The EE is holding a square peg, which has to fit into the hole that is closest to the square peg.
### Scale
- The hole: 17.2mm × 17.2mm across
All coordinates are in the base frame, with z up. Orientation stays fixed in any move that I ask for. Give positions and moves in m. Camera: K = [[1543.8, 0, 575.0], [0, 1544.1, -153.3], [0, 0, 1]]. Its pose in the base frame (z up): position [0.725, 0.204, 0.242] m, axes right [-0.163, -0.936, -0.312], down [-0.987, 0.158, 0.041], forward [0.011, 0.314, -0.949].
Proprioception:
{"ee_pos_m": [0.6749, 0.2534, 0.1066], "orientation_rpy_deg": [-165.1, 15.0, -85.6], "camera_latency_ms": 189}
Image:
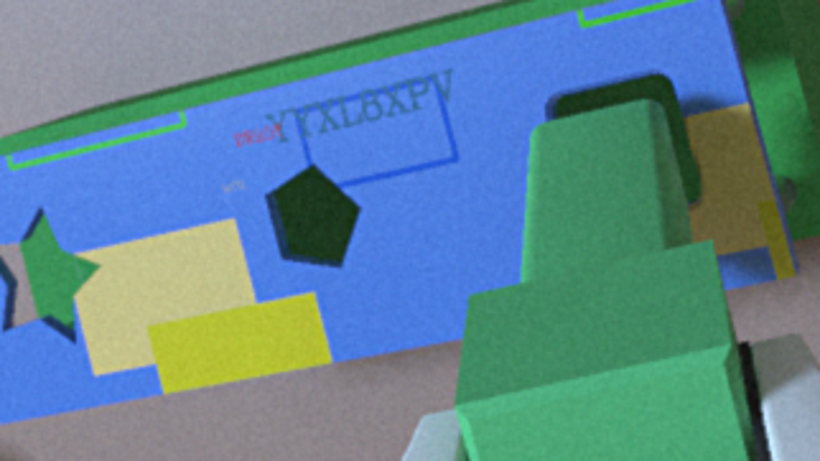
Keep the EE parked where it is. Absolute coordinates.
[0.6749, 0.2534, 0.1066]
